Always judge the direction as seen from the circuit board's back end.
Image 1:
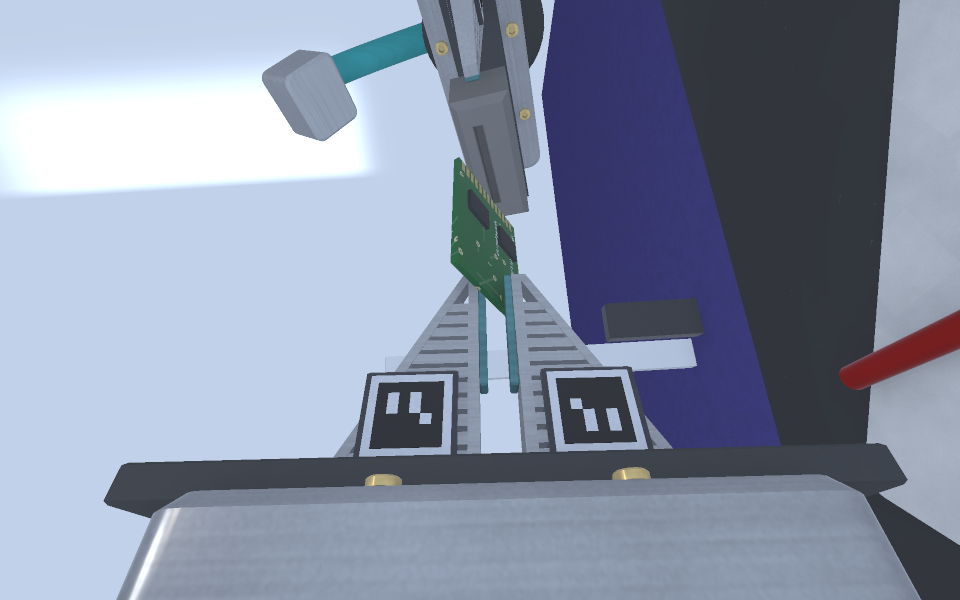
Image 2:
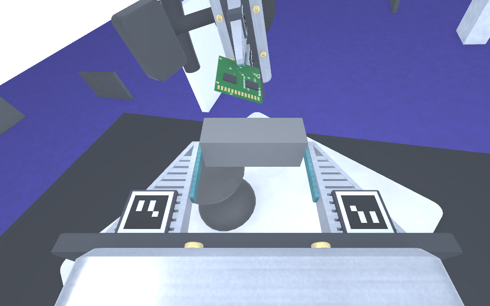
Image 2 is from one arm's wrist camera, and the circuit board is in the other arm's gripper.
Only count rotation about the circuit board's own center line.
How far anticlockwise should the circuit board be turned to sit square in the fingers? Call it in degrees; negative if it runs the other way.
-32
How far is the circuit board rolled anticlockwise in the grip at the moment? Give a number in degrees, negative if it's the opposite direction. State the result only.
32
